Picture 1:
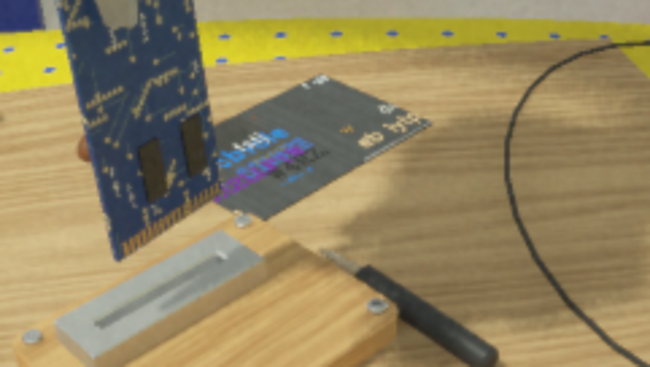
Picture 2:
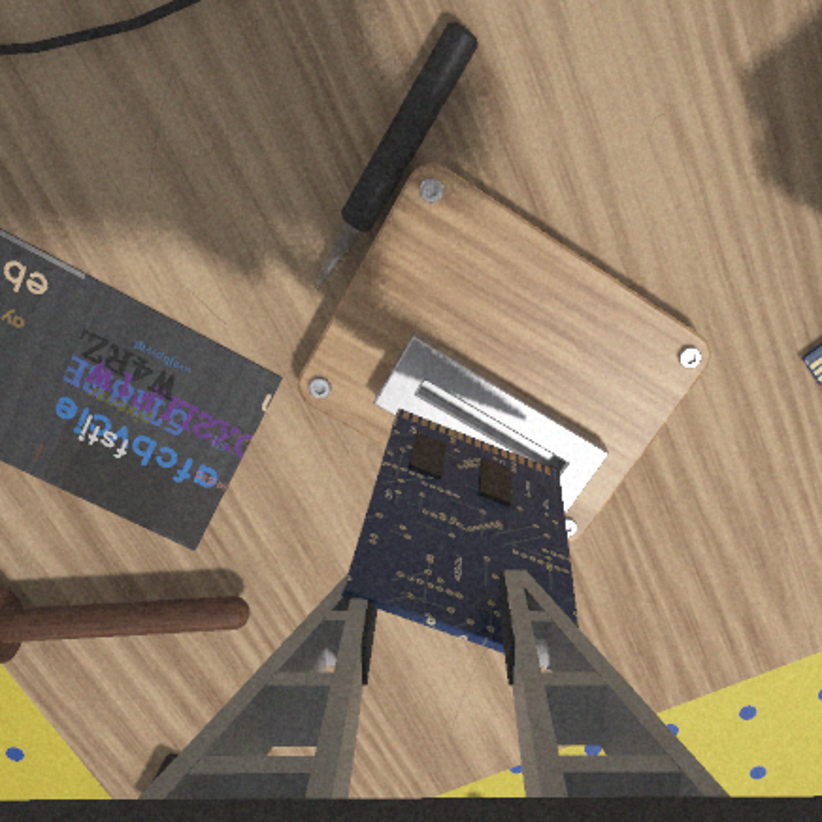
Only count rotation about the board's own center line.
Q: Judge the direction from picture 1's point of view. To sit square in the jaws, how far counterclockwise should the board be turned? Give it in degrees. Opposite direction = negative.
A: 21

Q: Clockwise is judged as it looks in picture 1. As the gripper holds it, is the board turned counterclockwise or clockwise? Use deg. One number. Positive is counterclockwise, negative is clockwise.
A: -21

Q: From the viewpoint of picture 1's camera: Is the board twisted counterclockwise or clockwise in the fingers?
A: clockwise
